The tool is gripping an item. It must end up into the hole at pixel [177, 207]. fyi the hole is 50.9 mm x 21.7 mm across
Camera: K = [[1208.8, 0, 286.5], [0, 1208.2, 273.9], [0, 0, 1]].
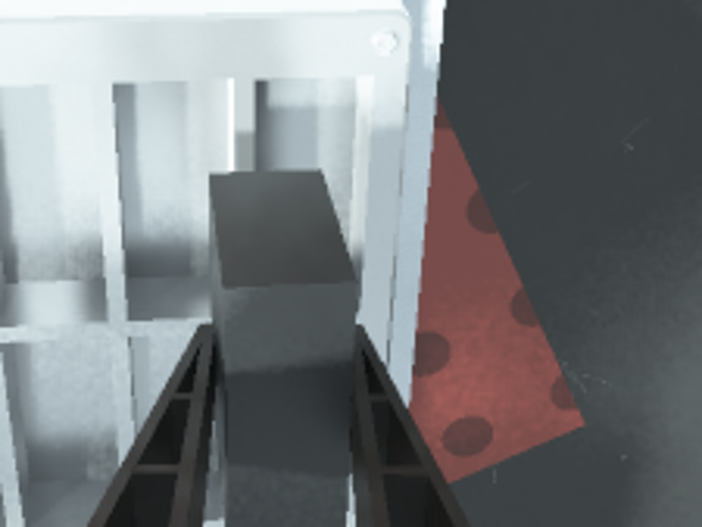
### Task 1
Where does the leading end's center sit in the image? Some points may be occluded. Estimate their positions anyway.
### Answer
[264, 295]
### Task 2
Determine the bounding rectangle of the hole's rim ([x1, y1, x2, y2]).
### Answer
[111, 79, 235, 321]
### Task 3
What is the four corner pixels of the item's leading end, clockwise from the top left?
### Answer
[208, 172], [321, 168], [314, 403], [213, 409]
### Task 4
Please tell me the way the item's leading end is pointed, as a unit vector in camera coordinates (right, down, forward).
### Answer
[-0.11, -0.49, 0.86]
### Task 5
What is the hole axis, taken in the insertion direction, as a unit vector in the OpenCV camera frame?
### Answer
[-0.11, -0.52, 0.85]
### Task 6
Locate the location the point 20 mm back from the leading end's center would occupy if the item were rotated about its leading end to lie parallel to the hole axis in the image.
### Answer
[275, 361]
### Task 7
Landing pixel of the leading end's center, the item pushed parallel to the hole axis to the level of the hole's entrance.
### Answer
[253, 230]
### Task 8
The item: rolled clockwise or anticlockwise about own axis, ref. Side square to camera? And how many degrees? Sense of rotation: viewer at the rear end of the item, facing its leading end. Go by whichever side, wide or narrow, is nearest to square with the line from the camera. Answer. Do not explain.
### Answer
9° clockwise
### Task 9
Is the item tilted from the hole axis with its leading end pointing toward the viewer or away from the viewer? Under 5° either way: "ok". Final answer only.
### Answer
ok
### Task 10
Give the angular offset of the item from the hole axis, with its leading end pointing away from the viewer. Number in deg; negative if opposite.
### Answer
+2
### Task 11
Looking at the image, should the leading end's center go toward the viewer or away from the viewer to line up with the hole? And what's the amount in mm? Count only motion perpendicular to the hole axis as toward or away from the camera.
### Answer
7 mm toward
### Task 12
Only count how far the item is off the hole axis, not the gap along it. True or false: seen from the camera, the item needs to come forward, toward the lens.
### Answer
True
